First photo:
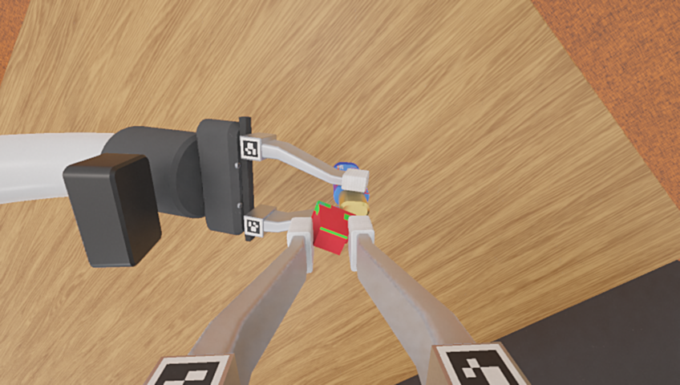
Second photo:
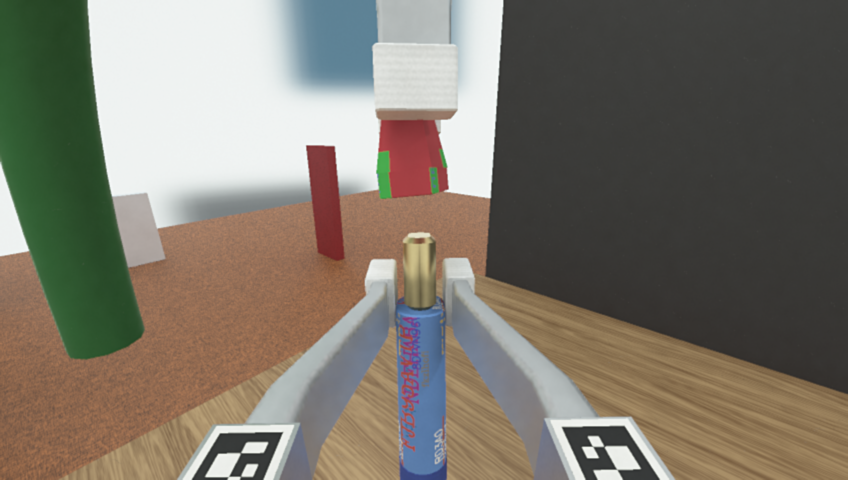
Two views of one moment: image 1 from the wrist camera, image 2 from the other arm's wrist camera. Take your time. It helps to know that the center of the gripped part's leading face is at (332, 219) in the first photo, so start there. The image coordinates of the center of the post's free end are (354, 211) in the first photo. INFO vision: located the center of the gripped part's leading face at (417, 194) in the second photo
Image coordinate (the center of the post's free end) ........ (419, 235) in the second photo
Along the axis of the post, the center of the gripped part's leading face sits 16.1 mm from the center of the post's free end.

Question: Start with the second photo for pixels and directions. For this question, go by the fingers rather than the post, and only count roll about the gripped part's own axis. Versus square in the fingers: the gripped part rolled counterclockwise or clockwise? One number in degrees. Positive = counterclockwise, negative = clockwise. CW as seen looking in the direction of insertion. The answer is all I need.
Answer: -22.4
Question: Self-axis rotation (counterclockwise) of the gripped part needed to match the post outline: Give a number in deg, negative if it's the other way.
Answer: 17.1
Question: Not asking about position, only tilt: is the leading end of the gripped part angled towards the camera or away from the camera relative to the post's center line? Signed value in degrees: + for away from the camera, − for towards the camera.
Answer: 2.9
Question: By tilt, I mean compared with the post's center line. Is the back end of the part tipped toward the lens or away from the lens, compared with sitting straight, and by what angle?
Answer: Toward the lens, 2.9°
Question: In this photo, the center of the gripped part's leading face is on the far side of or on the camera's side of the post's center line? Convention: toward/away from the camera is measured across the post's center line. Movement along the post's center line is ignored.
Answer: camera's side
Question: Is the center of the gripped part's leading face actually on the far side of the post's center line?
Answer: no
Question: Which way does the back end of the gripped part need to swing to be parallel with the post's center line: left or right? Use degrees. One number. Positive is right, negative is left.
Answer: 5.0
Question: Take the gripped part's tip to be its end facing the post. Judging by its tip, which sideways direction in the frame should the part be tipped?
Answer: Left
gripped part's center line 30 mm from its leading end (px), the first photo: (330, 240)
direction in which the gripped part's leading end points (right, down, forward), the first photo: [0.02, -0.25, 0.97]
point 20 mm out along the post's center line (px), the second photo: (418, 184)
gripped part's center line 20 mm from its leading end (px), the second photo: (410, 134)
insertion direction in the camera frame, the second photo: [0.02, 0.99, 0.13]
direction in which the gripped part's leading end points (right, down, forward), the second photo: [0.10, 0.98, 0.18]
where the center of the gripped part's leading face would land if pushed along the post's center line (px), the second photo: (418, 240)
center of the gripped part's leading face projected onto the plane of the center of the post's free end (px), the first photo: (332, 209)
